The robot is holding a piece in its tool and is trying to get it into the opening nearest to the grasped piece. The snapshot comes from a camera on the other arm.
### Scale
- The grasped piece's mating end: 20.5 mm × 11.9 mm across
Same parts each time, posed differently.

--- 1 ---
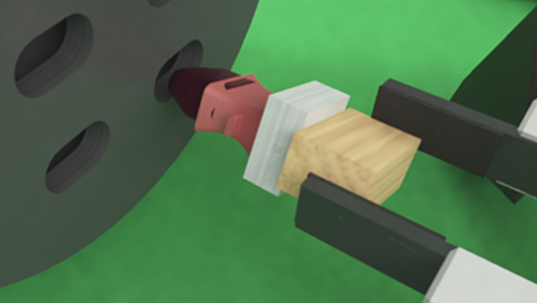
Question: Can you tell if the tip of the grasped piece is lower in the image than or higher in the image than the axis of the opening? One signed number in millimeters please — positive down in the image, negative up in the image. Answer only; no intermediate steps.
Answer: 1.8
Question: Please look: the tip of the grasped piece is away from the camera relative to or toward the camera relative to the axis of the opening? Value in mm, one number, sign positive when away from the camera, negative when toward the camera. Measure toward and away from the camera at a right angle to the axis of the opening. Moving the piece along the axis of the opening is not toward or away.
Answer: -1.8
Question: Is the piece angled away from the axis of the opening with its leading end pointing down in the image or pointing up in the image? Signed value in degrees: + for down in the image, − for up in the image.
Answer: -1
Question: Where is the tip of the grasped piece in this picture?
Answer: [181, 79]
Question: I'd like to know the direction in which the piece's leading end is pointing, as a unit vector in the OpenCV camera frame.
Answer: [-0.78, -0.45, 0.43]
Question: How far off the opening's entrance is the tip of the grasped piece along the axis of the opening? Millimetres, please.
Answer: 2.5 mm

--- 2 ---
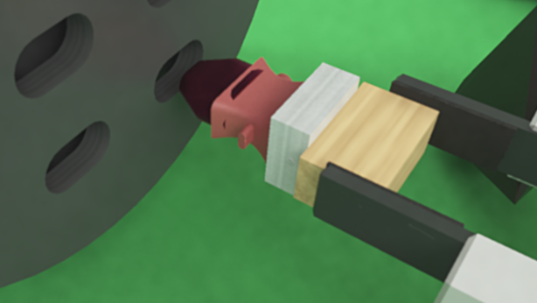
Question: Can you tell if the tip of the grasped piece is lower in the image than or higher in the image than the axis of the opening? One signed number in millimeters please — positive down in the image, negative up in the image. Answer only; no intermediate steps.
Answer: 0.0
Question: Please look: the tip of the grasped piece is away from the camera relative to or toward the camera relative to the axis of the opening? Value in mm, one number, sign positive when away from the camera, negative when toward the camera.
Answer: 0.0
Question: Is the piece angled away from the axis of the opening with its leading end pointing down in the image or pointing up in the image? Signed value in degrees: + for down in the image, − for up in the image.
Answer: 0
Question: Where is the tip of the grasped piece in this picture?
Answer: [192, 76]
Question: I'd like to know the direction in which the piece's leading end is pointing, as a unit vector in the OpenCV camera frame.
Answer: [-0.80, -0.43, 0.41]
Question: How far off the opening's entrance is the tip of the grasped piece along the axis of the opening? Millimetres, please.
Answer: 4.1 mm
